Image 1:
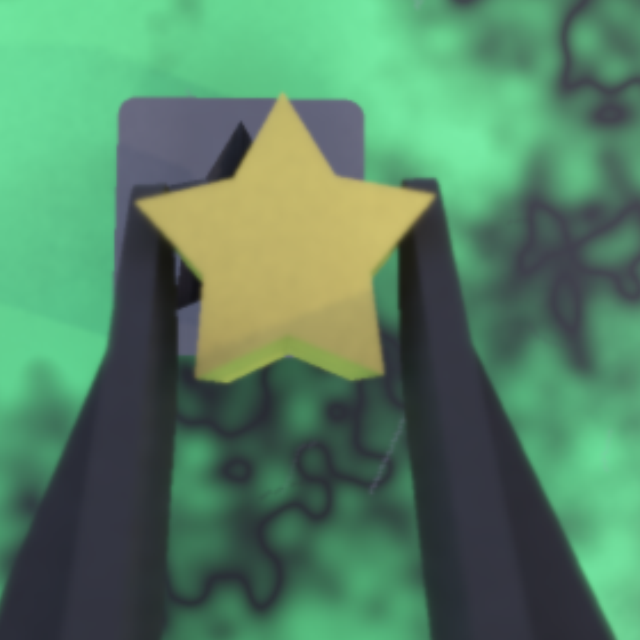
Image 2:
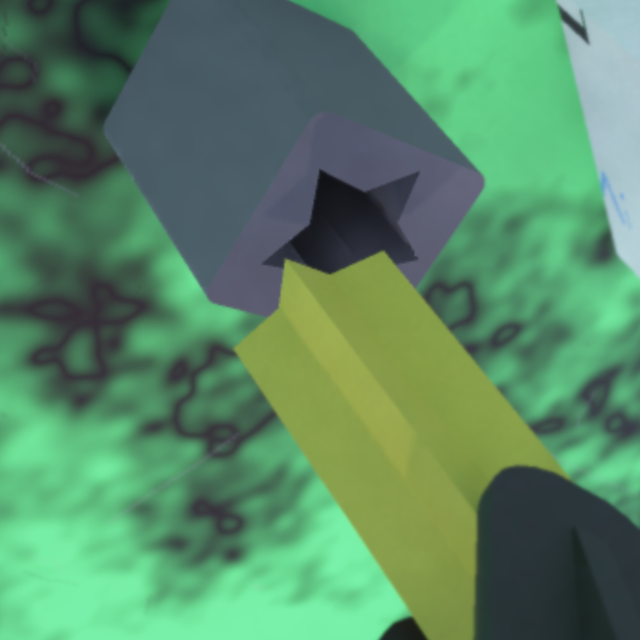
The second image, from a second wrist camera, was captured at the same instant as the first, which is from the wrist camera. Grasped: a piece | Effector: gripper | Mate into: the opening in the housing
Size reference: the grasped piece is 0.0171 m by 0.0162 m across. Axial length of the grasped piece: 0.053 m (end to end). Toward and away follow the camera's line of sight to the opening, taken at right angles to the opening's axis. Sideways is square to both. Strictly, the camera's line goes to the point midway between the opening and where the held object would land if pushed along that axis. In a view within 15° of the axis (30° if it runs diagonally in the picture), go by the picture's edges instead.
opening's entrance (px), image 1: (239, 225)
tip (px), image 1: (287, 297)
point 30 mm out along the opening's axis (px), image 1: (230, 201)
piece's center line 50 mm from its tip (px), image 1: (286, 251)
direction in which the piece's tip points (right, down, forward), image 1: [0.03, 0.16, 0.99]
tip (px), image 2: (318, 316)
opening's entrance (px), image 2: (350, 237)
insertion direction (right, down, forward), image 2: [-0.48, -0.66, 0.58]
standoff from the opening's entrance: 10.0 mm
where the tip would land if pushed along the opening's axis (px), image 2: (277, 256)
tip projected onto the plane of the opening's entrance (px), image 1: (286, 299)
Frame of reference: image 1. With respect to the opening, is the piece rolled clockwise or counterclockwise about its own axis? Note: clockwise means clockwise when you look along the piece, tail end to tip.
counterclockwise
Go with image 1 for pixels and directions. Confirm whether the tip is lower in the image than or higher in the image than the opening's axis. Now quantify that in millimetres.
lower, 6.8 mm
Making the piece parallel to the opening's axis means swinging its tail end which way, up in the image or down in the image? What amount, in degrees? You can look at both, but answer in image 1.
down, 2°
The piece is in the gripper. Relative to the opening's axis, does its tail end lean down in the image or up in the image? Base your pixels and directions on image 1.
up
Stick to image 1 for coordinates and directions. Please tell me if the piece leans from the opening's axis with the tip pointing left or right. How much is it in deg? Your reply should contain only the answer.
0°
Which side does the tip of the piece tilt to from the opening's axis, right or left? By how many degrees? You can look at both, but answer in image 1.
0°
